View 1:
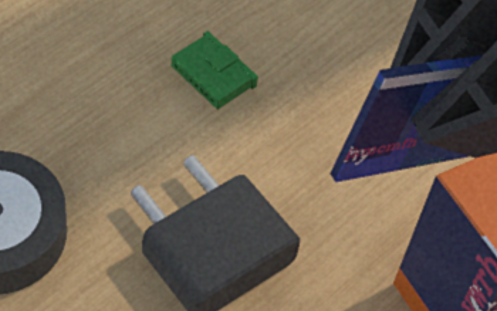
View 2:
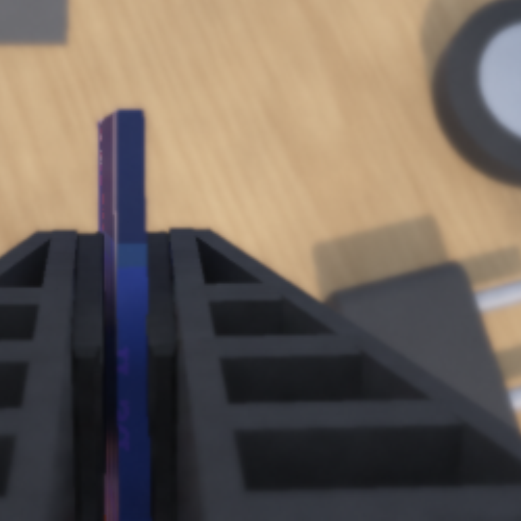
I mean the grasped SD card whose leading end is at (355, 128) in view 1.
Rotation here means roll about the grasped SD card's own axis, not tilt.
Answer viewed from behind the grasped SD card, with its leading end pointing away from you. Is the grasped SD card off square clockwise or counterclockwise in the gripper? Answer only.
Clockwise
